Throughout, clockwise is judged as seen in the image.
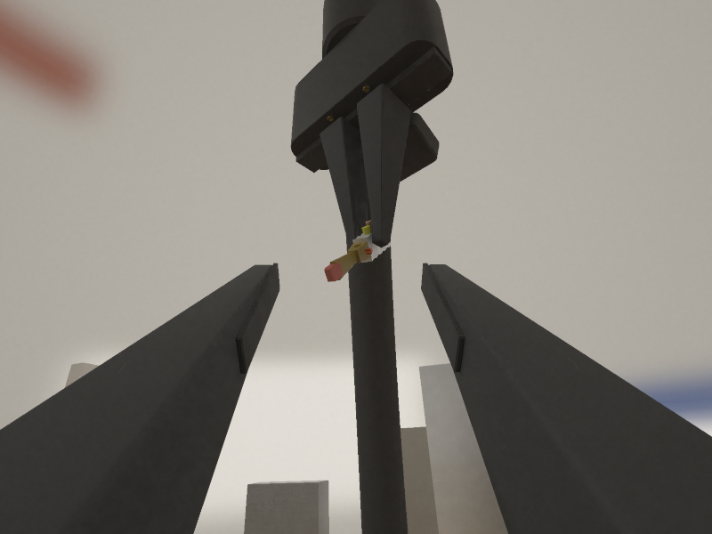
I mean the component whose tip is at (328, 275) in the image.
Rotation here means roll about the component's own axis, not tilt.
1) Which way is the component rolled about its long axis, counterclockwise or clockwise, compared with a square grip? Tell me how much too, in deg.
Clockwise, 15°

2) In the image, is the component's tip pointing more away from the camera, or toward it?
Toward
